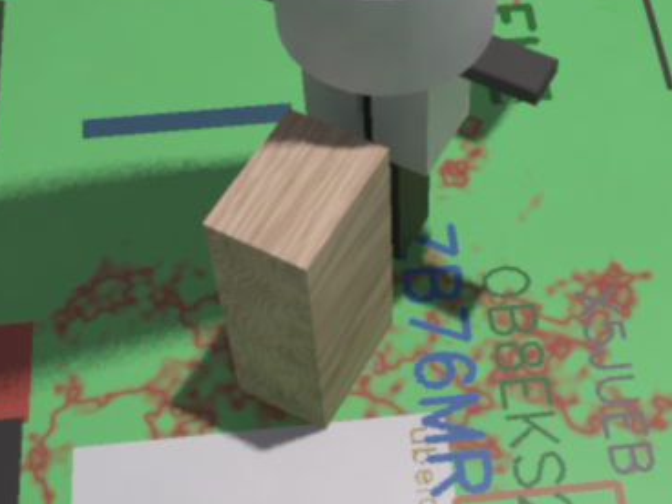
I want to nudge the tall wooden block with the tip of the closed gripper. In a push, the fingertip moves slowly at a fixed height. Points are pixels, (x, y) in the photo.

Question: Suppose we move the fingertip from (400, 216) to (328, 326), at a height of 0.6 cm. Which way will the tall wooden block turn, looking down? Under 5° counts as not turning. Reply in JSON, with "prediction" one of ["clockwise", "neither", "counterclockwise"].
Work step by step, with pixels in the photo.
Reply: In the photo, it goes mostly down.
The center of mass is at (308, 278). Projected to the push's height, it's at (316, 345).
The push's line passes through the center of mass.
Pushing down, through the center of mass, slides it with almost no turn.
Answer: {"prediction": "neither"}
